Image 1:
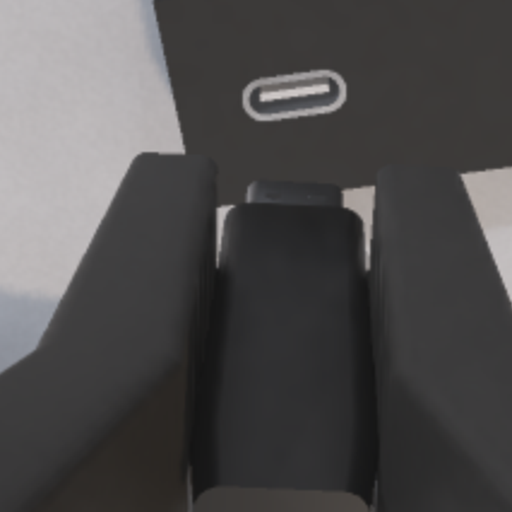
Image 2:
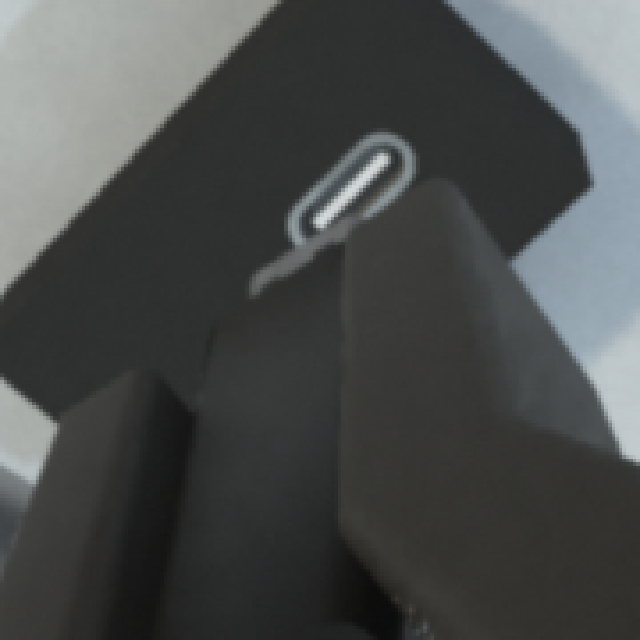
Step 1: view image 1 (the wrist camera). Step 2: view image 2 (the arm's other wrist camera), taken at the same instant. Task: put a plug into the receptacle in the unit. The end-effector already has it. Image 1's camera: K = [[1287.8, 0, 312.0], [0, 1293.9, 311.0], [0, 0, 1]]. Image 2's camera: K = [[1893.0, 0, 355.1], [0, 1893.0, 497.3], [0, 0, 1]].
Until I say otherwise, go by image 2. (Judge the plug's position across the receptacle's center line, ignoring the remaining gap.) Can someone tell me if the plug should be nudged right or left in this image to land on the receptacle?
It should be nudged right.

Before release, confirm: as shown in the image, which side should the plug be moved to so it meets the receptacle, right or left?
Right

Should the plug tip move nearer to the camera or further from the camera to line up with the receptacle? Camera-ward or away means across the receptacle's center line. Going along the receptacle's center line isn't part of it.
Further

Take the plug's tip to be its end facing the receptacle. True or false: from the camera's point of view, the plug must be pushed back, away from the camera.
True

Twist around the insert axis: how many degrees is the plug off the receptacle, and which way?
11.5°, clockwise

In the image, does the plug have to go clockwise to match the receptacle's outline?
No.
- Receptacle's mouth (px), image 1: (294, 95)
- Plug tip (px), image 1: (295, 194)
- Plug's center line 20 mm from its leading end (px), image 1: (290, 310)
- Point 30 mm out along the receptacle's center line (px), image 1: (286, 234)
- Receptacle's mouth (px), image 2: (351, 195)
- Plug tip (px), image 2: (311, 261)
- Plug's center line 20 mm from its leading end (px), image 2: (298, 420)
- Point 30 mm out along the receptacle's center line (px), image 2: (345, 401)
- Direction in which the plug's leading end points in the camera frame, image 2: [0.01, -0.49, 0.87]
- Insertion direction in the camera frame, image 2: [0.01, -0.49, 0.87]
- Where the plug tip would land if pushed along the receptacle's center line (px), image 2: (318, 165)
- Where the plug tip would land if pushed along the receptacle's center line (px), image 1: (298, 124)

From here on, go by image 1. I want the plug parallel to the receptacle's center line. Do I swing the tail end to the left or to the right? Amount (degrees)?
0.1 degrees left
